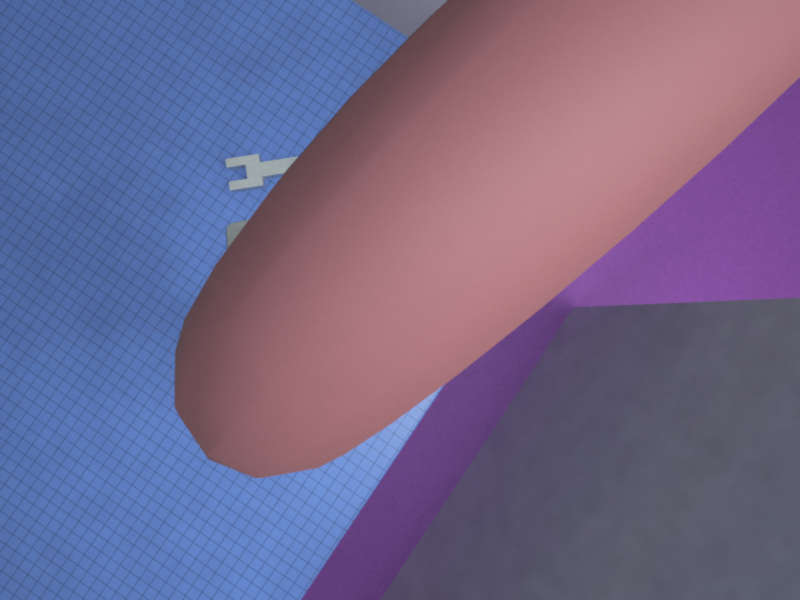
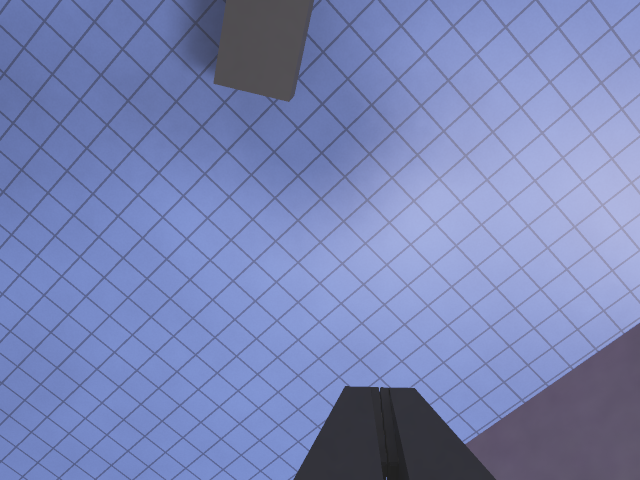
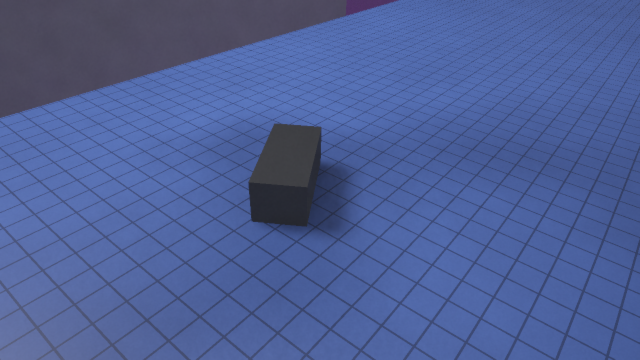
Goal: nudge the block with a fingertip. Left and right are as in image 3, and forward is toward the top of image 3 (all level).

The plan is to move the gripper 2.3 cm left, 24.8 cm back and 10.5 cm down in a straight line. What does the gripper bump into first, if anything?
Nothing
